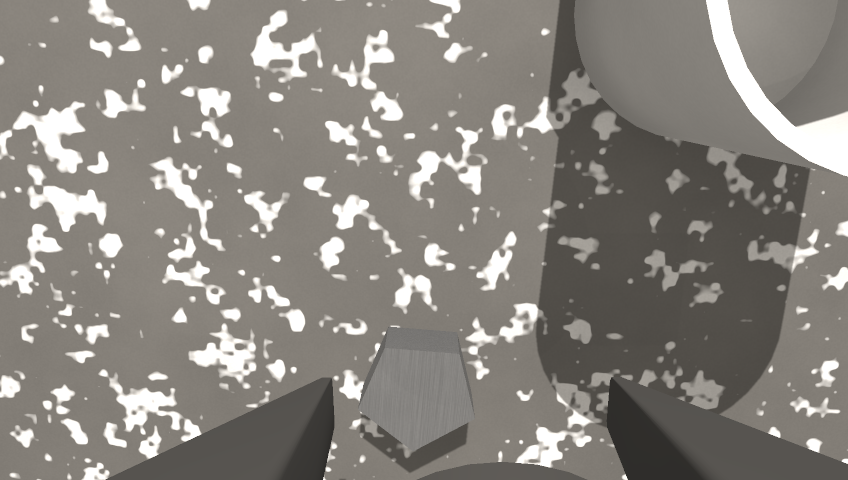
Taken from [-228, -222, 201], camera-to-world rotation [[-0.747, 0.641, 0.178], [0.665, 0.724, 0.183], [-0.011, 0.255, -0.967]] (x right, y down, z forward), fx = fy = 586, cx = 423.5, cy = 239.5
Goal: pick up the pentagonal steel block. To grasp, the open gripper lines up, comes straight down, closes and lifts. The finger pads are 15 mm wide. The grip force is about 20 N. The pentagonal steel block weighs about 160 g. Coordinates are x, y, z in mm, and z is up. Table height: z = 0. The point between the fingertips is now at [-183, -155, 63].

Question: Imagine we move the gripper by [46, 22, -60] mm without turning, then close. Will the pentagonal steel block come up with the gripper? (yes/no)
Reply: no

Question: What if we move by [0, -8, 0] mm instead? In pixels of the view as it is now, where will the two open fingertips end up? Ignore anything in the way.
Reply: [312, 381] and [589, 380]
